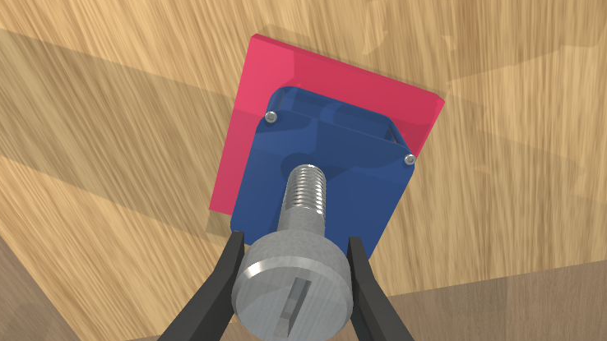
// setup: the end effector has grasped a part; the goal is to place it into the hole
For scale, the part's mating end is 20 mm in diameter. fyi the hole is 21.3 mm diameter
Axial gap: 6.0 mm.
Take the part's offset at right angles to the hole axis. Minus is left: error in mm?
4.4 mm
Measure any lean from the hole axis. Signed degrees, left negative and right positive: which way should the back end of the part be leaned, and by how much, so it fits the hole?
+2°
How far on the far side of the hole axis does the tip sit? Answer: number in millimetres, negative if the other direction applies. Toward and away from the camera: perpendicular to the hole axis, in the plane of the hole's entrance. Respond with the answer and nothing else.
+2.1
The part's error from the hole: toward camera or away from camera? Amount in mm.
Away from camera, 2.1 mm.
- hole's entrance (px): (299, 170)
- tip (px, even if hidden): (307, 179)
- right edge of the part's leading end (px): (324, 181)
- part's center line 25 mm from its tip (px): (303, 207)
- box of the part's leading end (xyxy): [290, 164, 324, 194]
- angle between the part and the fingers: 3°
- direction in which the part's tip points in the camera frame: [0.04, -0.37, 0.93]
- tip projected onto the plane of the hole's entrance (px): (307, 174)
